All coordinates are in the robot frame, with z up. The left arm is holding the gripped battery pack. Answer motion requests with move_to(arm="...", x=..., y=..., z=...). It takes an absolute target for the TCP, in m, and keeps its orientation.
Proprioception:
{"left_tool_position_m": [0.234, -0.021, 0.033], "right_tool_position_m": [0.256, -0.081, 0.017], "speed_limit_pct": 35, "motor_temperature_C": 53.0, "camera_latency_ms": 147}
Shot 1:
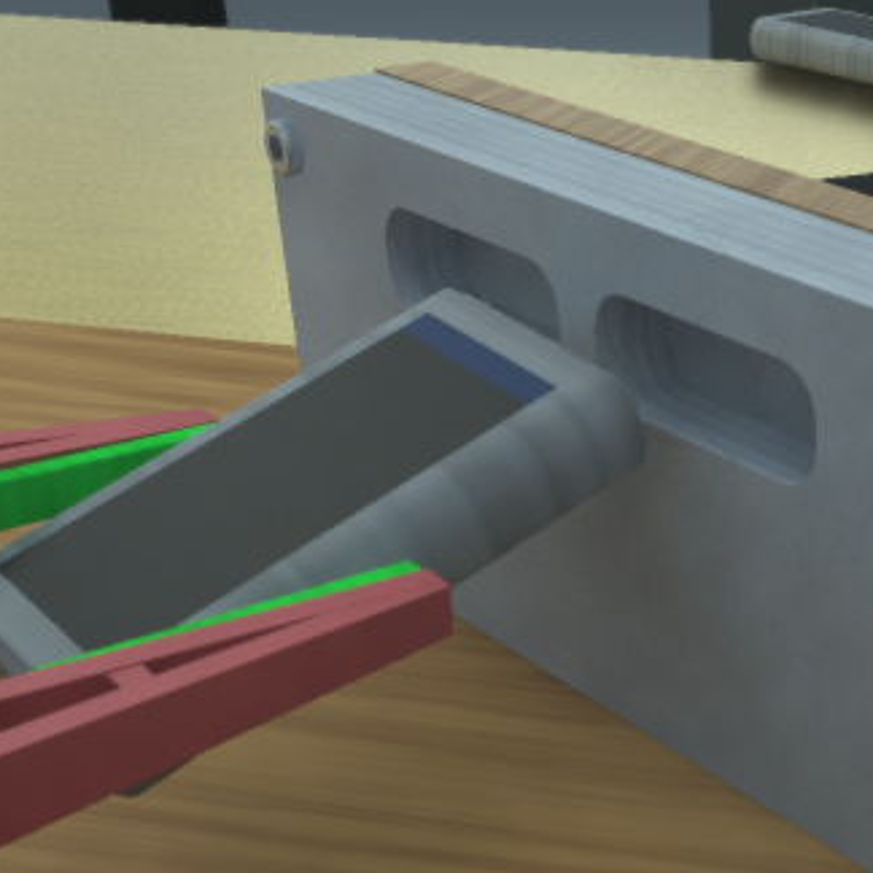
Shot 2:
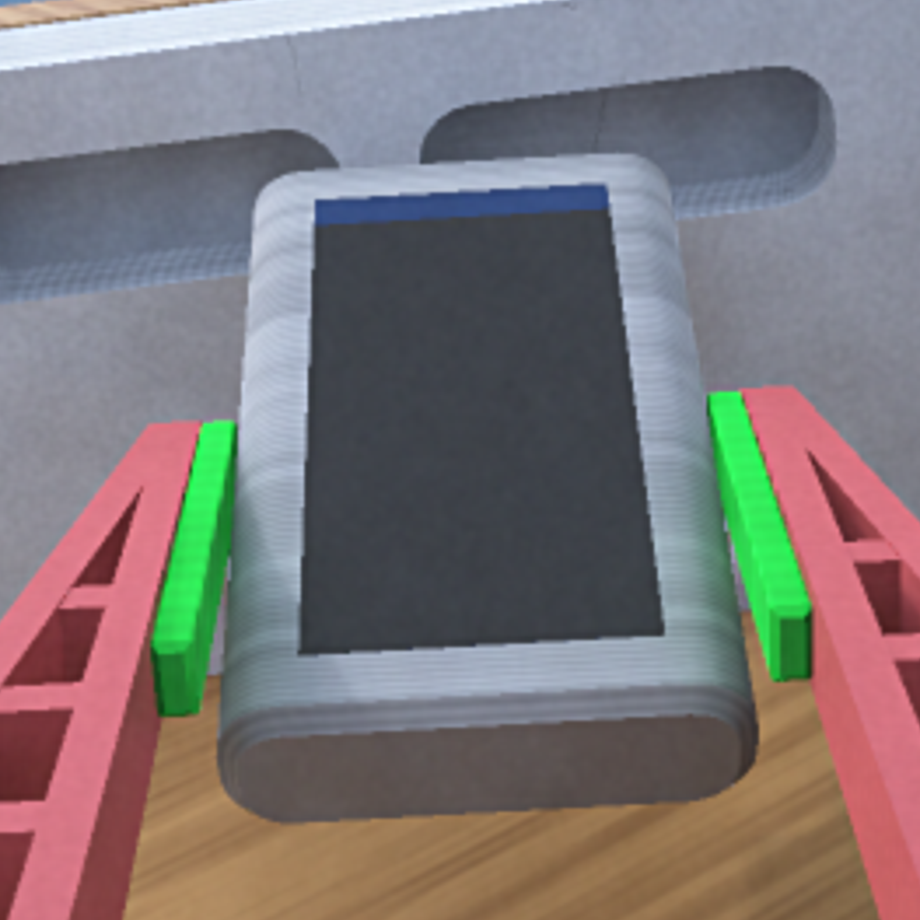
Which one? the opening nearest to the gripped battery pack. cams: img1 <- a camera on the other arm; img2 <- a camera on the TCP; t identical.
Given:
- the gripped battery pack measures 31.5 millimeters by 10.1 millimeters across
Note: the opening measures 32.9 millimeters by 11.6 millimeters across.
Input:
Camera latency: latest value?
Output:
147 ms
